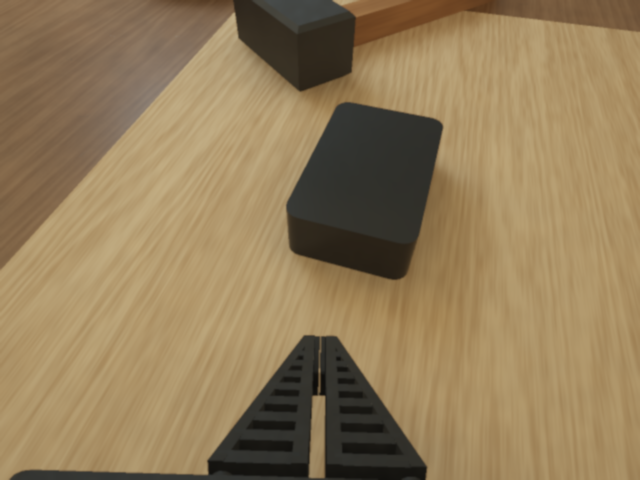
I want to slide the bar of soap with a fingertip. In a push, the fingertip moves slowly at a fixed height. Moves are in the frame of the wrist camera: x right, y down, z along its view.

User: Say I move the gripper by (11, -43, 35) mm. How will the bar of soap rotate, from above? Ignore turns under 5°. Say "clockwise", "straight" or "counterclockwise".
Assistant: straight

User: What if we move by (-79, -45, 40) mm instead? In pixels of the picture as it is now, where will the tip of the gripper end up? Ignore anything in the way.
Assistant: (143, 222)
